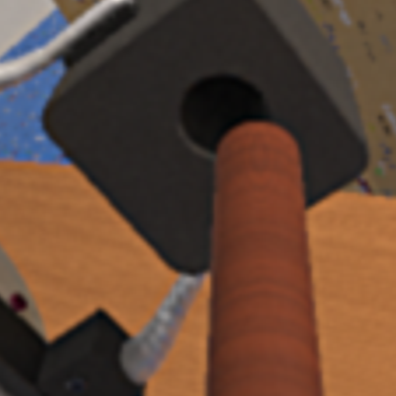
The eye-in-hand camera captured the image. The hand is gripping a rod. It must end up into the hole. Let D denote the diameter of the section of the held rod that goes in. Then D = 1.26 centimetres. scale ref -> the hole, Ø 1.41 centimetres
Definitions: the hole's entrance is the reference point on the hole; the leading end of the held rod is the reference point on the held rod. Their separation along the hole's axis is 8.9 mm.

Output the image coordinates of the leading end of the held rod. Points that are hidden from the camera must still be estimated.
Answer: [257, 154]

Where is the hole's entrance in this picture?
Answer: [223, 117]

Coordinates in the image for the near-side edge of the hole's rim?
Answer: [224, 76]

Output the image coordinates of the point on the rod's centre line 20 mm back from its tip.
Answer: [259, 228]

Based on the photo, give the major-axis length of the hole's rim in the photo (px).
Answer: 87

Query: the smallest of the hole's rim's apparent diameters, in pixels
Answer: 79

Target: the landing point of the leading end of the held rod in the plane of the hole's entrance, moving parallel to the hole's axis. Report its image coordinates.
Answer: [257, 131]

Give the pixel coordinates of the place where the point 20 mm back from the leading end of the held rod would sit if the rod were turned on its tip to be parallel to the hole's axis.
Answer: [258, 219]

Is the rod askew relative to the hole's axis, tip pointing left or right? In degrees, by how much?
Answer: 1 deg left

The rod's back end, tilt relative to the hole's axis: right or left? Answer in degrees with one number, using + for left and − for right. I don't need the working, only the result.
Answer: -1

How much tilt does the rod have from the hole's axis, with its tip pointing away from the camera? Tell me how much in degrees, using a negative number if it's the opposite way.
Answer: -4

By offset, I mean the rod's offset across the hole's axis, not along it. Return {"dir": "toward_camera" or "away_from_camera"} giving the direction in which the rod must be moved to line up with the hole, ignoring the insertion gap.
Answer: {"dir": "toward_camera"}

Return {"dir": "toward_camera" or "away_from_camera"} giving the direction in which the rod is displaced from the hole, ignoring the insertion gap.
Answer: {"dir": "away_from_camera"}
